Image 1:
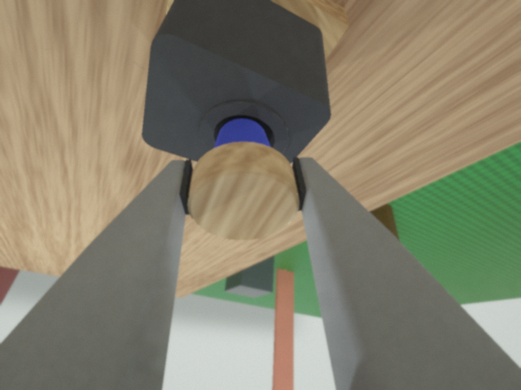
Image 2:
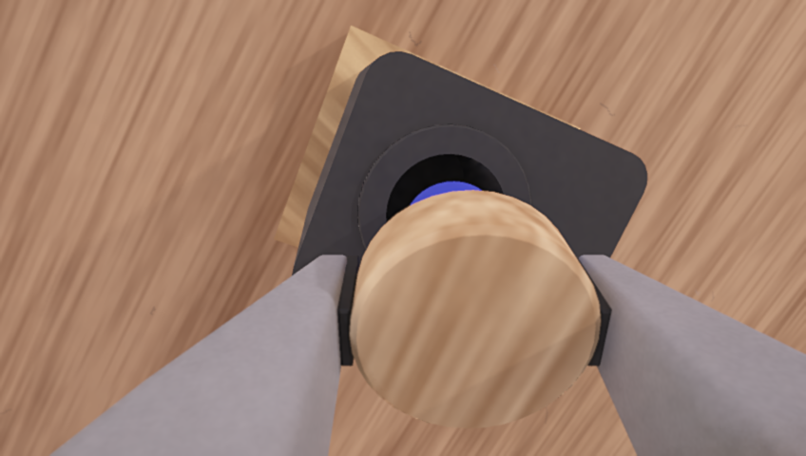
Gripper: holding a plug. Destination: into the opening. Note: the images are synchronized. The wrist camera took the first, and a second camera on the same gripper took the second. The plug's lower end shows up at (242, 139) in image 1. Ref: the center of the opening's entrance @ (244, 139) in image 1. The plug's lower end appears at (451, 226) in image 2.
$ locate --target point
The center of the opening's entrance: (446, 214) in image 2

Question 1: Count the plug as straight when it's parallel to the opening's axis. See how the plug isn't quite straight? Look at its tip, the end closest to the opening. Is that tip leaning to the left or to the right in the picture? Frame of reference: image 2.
Right

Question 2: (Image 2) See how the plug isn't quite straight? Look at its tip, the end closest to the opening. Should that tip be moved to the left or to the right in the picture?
Left

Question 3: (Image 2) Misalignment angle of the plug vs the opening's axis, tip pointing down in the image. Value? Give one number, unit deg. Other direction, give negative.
-10

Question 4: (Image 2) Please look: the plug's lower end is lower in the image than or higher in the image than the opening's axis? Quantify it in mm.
Lower, 1.8 mm
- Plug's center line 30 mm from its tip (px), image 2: (468, 310)
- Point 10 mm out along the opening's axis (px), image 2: (457, 227)
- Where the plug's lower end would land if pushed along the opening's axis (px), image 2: (449, 223)
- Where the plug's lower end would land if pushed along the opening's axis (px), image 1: (242, 135)

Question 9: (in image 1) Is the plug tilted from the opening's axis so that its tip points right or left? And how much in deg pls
Left, 6°

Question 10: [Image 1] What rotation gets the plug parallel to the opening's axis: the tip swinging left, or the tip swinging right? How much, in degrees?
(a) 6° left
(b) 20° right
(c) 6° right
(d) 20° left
c
